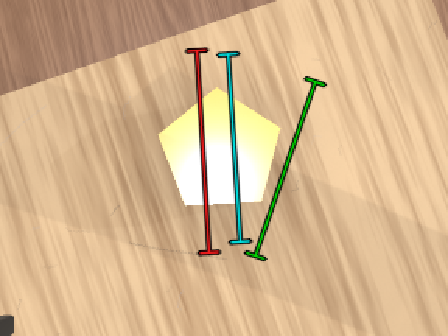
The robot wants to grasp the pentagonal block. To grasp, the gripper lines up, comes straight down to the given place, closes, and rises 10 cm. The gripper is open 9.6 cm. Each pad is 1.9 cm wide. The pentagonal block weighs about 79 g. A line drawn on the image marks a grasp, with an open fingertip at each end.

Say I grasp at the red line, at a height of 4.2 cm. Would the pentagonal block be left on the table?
Yes.
